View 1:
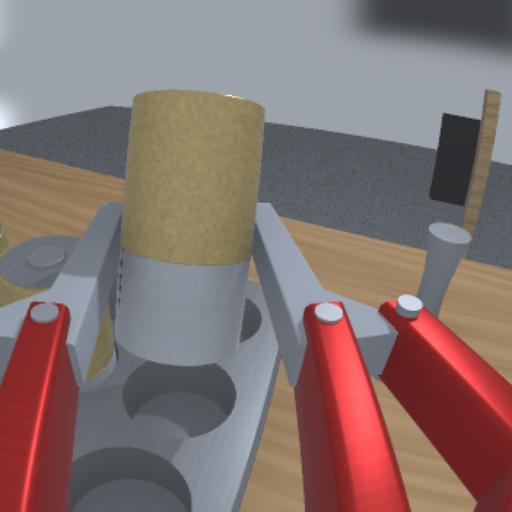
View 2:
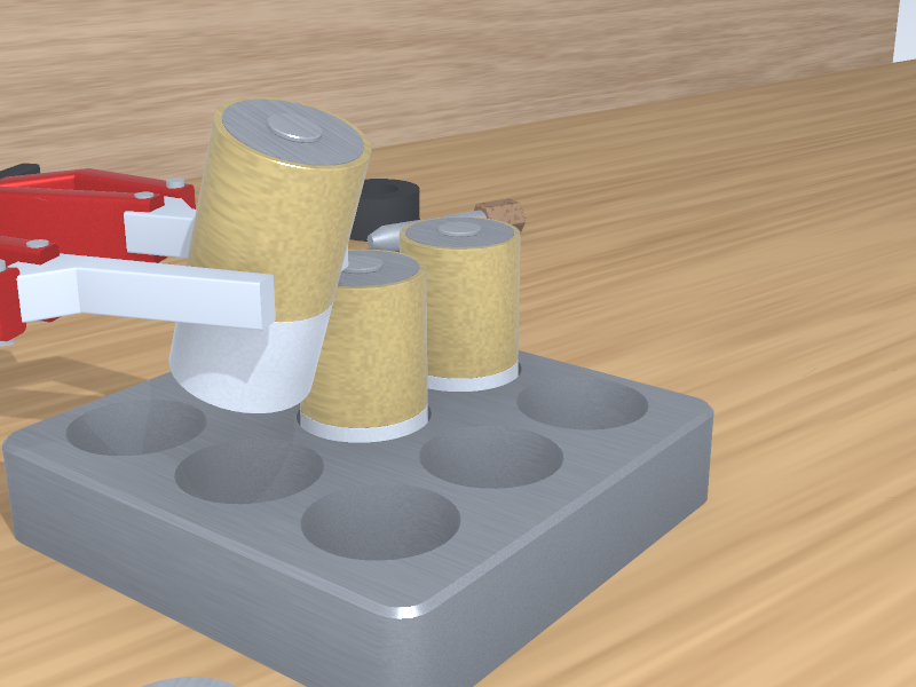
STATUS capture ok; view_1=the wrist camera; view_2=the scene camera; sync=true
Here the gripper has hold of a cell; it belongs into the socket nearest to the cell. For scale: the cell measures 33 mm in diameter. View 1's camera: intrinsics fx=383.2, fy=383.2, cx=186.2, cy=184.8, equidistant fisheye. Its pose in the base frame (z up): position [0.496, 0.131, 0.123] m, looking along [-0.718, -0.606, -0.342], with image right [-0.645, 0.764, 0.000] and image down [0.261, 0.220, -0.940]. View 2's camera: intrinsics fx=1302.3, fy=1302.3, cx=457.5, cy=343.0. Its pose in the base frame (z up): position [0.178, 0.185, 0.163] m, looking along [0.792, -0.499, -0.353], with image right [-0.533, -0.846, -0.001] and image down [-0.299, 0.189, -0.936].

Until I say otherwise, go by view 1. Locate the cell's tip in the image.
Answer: (177, 337)

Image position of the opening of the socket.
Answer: (179, 392)

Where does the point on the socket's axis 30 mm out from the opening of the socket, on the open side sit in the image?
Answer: (177, 321)

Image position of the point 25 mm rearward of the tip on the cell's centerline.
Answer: (185, 247)

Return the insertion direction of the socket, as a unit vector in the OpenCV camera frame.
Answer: [0.00, 0.94, 0.34]

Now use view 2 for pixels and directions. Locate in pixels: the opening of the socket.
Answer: (249, 469)

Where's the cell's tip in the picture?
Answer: (241, 371)

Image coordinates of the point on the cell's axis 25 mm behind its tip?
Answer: (261, 278)

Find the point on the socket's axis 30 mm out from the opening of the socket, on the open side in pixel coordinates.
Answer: (242, 350)

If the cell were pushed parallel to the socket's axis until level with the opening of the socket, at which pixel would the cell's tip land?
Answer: (247, 468)

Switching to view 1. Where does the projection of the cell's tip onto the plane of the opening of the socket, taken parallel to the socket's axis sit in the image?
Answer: (178, 394)

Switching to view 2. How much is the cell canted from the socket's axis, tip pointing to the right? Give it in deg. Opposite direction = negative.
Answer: -13

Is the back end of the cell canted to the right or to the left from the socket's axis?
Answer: right

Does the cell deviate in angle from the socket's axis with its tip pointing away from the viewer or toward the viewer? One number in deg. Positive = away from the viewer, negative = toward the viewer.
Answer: +13

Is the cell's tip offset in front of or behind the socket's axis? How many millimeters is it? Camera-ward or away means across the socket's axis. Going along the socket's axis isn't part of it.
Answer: 0.6 mm behind
